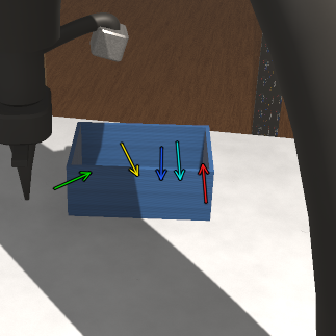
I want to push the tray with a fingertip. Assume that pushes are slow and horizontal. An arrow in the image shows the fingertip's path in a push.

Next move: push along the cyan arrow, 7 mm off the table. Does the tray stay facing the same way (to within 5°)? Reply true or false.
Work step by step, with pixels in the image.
The push goes from (177, 142) to (180, 178).
In the image, it goes mostly down.
The center of mass is at (140, 174). Projected to the push's height, it's at (140, 186).
The push's line passes right of the center of mass.
Pushing down, right of the center of mass, turns it clockwise.
Answer: false
